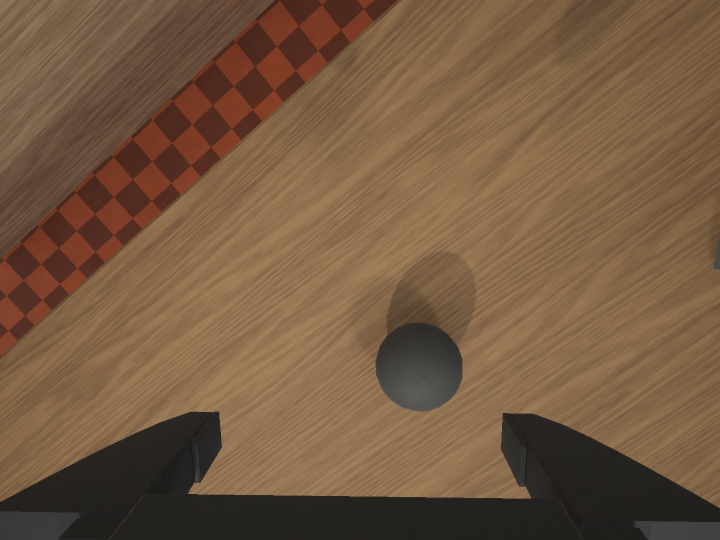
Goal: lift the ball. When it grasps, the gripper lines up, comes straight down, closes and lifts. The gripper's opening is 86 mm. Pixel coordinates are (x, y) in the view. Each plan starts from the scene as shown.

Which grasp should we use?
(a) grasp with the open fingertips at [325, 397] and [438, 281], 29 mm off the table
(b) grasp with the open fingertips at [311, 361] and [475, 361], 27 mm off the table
(b)
